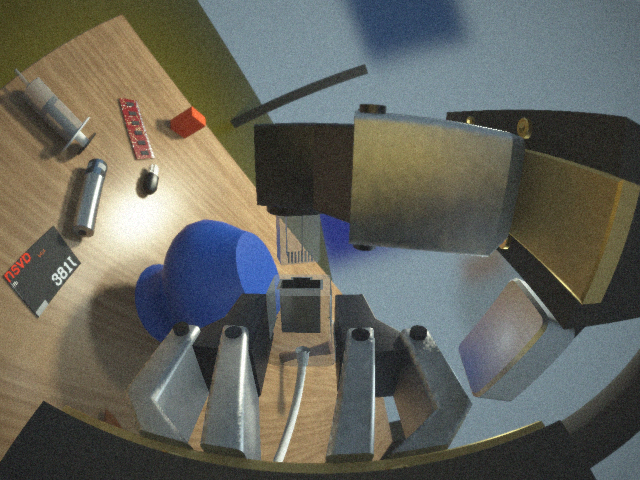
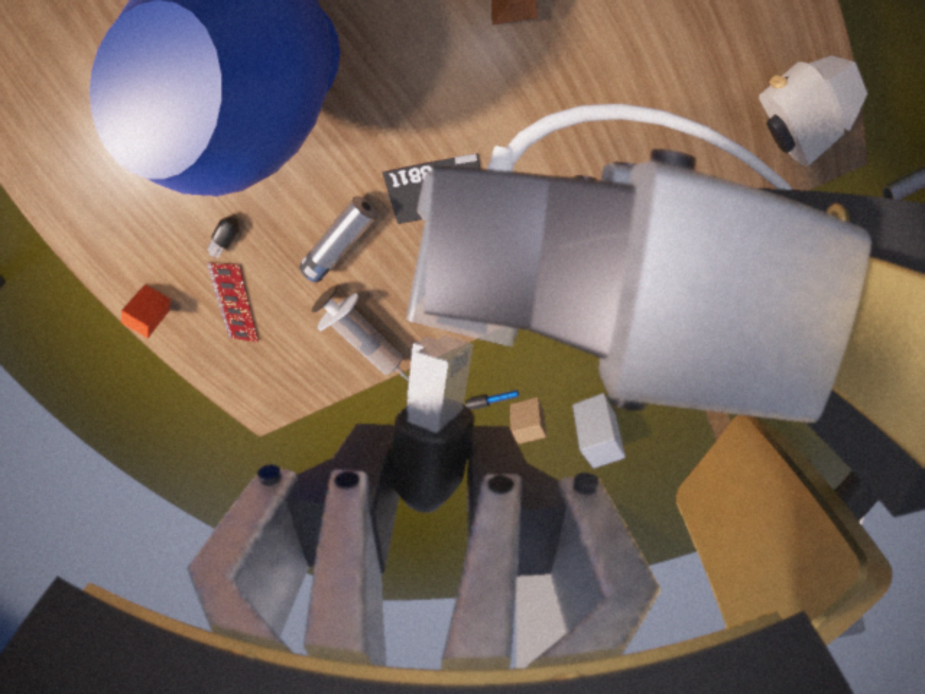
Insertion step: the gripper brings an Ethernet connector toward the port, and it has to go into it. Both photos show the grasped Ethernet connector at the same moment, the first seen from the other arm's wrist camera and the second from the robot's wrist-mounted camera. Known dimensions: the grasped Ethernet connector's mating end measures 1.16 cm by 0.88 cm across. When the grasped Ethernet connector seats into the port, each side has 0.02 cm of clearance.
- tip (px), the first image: x=297, y=260
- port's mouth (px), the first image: x=300, y=284
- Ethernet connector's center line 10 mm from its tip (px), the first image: x=297, y=228
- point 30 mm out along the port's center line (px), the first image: x=299, y=183
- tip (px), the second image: x=445, y=347
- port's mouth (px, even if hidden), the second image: x=465, y=316
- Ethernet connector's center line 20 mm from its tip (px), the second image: x=433, y=435
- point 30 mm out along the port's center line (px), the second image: x=433, y=449
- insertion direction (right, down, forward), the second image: [0.22, -0.90, -0.37]
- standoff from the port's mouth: 7 mm
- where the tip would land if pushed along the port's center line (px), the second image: x=453, y=312
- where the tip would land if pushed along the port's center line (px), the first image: x=298, y=281
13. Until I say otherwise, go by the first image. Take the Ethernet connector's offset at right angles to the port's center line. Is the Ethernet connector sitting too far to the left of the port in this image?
Yes
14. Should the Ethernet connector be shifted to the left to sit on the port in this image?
No
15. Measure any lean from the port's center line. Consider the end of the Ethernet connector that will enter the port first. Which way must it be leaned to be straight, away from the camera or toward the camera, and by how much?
Toward the camera, 4°
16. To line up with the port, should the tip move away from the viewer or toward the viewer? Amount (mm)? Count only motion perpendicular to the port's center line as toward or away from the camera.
toward, 2 mm
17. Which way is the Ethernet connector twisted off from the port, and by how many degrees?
Counterclockwise, 18°
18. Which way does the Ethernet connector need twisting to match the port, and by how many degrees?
Clockwise, 18°
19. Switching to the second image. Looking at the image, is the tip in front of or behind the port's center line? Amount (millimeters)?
behind, 1 mm
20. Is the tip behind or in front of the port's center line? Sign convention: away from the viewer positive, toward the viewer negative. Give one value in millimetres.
1
